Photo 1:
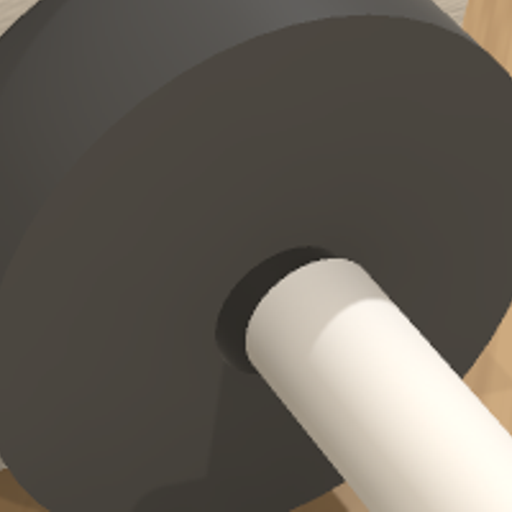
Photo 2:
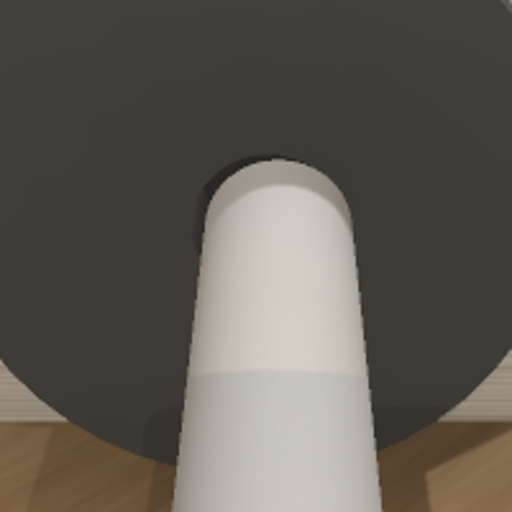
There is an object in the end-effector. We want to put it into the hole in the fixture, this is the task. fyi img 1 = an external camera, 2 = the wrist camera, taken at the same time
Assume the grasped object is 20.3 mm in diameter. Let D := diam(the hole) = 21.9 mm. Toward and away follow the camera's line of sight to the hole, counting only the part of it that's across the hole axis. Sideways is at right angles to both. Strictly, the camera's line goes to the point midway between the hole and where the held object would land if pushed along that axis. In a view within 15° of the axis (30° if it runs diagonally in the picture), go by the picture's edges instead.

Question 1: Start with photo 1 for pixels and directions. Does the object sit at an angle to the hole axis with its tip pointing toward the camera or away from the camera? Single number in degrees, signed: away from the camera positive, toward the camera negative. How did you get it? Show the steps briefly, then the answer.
If it were straight, the object would be seen about 51° from end-on
It's seen about 52° from end-on
Its rear end leans 52 - 51 = 1° away from the camera, so its tip points toward the camera
=> -1

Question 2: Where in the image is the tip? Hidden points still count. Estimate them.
[309, 317]

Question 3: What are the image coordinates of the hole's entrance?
[283, 310]

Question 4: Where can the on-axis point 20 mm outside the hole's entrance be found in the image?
[359, 401]

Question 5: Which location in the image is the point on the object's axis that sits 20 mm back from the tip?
[388, 412]

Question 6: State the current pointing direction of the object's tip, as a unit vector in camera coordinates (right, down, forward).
[-0.39, -0.46, 0.80]

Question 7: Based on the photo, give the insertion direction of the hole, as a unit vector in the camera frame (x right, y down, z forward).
[-0.38, -0.44, 0.81]

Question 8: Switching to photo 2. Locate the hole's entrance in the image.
[268, 227]

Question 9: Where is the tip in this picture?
[278, 228]

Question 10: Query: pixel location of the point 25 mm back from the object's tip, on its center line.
[278, 309]

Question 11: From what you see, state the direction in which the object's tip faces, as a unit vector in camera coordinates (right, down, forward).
[-0.02, -0.38, 0.93]

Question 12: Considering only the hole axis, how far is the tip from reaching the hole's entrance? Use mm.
3.9 mm

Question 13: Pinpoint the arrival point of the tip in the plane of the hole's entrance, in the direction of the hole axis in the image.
[279, 218]

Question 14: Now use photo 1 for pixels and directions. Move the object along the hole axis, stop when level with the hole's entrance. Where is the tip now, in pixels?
[294, 300]
